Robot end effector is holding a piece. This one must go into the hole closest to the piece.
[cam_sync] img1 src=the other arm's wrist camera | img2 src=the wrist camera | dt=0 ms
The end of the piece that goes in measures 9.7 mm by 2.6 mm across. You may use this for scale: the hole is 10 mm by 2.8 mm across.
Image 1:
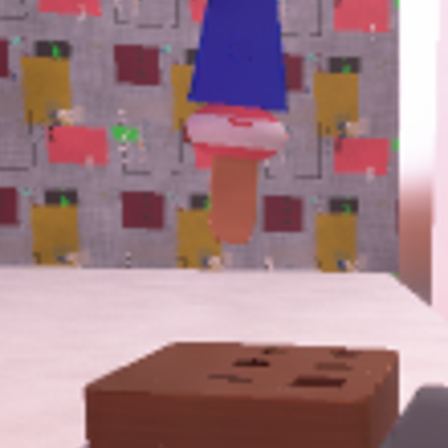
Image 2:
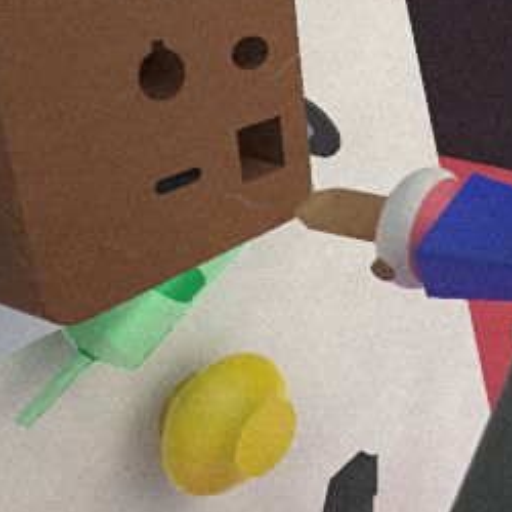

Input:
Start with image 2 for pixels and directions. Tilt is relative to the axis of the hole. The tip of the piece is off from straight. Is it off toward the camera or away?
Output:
toward

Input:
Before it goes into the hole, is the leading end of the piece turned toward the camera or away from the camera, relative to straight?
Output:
toward

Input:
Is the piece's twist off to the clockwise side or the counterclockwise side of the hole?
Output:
counterclockwise

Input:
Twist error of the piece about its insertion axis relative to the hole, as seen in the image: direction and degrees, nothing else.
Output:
counterclockwise 19°

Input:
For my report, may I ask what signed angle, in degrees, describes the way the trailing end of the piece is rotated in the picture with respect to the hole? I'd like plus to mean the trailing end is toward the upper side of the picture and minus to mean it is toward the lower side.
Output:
+2°

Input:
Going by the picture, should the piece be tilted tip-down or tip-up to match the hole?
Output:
tip-up

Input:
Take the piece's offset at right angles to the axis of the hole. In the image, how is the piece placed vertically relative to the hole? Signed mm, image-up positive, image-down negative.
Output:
+1 mm
